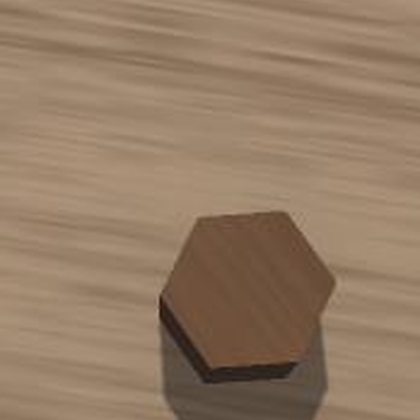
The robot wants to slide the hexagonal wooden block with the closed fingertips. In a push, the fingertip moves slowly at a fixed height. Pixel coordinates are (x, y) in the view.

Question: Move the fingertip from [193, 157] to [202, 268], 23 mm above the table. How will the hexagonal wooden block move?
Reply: It slides, and turns counterclockwise by about 20° (seen from above).
